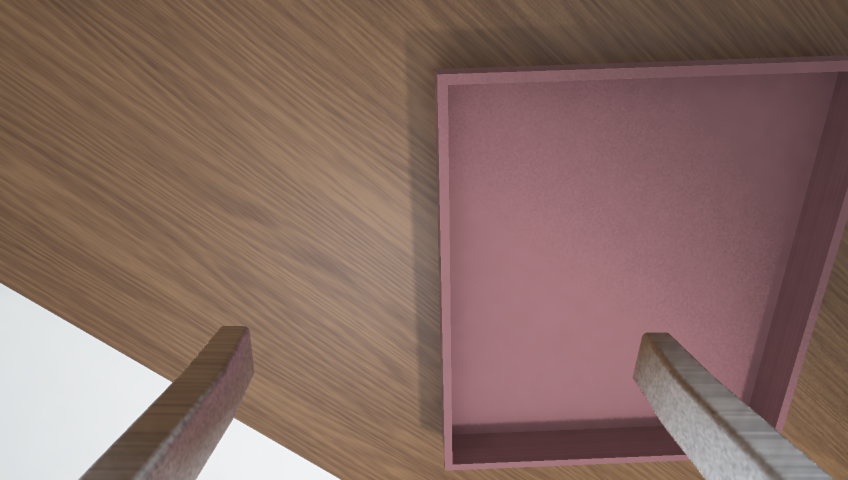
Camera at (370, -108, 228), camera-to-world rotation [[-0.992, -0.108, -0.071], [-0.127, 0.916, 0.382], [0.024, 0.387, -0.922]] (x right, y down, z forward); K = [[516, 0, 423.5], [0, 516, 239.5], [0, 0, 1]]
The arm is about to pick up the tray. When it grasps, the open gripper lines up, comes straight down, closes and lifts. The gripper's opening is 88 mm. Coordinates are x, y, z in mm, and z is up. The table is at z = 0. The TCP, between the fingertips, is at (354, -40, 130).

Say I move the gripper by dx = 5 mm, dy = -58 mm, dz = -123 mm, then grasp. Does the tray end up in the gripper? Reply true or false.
false
